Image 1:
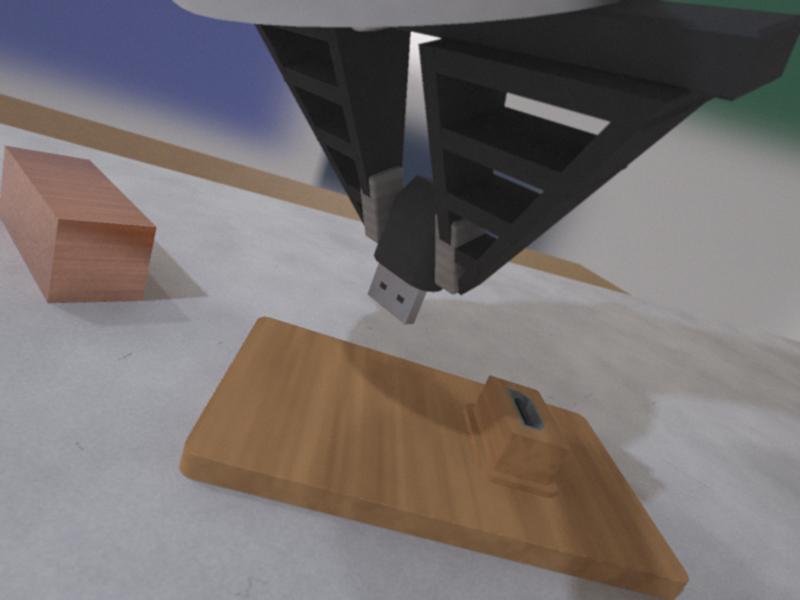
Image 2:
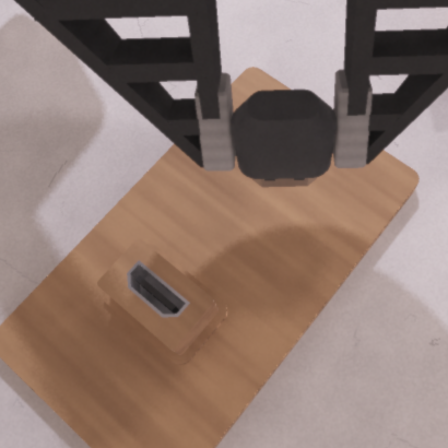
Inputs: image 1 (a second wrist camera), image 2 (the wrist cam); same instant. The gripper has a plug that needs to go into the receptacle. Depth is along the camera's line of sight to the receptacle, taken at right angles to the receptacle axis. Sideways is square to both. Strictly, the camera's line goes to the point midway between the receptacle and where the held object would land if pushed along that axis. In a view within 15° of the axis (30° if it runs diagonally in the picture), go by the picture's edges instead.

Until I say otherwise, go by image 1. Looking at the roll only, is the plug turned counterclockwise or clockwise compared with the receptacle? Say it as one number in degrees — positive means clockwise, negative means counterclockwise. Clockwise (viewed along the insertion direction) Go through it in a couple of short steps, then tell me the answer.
Across its tip, its midline runs from (374, 294) to (412, 324)
Matched to the receptacle, that would run from (391, 298) to (393, 321)
So it's rolled about 39° counterclockwise
Final answer: -39
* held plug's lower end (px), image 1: (392, 309)
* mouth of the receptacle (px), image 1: (526, 409)
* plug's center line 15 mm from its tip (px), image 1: (415, 248)
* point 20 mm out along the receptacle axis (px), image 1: (565, 334)
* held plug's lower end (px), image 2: (284, 177)
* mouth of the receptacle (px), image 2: (154, 291)
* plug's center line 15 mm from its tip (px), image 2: (283, 145)
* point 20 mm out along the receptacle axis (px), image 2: (130, 267)
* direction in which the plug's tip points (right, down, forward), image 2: [0.04, 0.37, 0.93]
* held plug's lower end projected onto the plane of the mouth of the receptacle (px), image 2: (284, 195)
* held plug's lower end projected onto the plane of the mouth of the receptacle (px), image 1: (378, 346)
